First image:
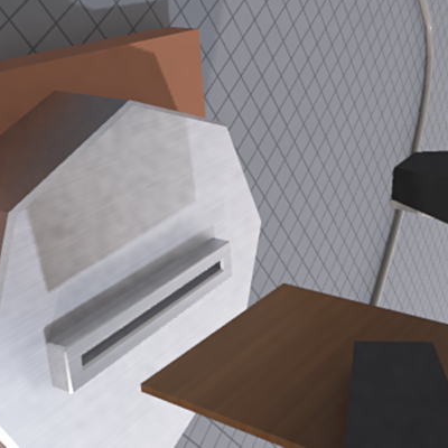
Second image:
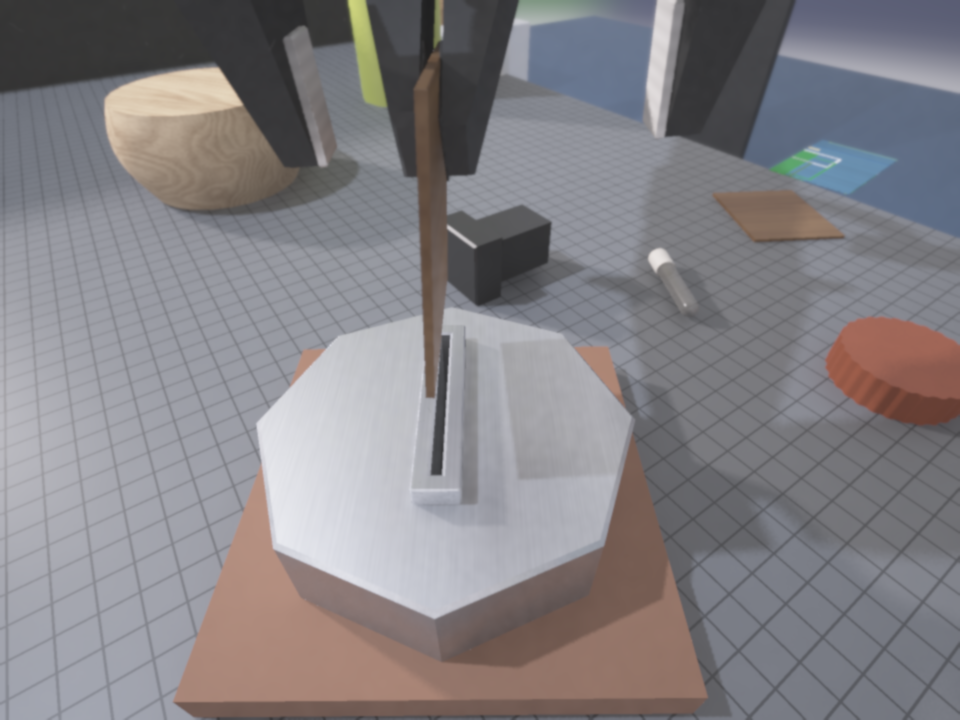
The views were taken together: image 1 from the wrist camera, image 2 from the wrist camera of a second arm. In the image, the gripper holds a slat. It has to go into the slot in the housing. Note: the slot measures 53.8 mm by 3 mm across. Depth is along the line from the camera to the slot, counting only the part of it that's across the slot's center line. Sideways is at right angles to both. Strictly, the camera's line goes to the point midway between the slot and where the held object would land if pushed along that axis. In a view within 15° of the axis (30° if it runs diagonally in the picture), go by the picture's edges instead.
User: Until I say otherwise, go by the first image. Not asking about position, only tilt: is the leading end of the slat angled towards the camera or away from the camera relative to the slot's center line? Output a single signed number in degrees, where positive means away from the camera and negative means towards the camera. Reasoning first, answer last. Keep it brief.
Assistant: Leading end at [220, 330]
30 mm back along its center line: [320, 361]
If it were straight, that would be at [325, 361]
The difference has a component of 4.7 px towards the camera
At about 1.77 px/mm, that's 4.7 / 1.77 = 2.7 mm
Its tail end leans asin(2.7 / 30) = 5° that way, so its leading end points away from the camera
So: 5
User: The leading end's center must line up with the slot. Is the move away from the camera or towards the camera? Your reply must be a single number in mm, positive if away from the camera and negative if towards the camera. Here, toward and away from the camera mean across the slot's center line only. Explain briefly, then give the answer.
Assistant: The first image: leading end at [220, 330], slot at [161, 307]
The second image: leading end at [438, 330], slot at [441, 394]
Let g be the gap along the axis, d the offset away from the first image's camera, and s the offset downward in the first image
s ≈ 1.5 mm
In the first image it looks 15.5 mm out along the axis: 0.8 g + 0.6 d = 15.5
In the second image it looks 16.6 mm out along the axis: 0.7 g - 0.51 d + 0.5 s = 16.6
Solving: g = 21.0 mm, d = -2.2 mm
So: 2.2
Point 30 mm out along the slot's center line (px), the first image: [256, 334]
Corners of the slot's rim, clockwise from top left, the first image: [83, 356], [222, 260], [222, 269], [84, 367]
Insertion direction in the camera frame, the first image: [-0.90, -0.13, 0.42]
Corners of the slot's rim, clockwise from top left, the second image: [441, 333], [450, 333], [442, 473], [430, 473]
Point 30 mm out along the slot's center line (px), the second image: [434, 308]
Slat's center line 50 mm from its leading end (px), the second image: [434, 123]
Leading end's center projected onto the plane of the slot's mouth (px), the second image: [442, 387]
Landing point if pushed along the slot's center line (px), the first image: [154, 311]
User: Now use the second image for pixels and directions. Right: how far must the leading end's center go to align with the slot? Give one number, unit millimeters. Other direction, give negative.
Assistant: -0.5
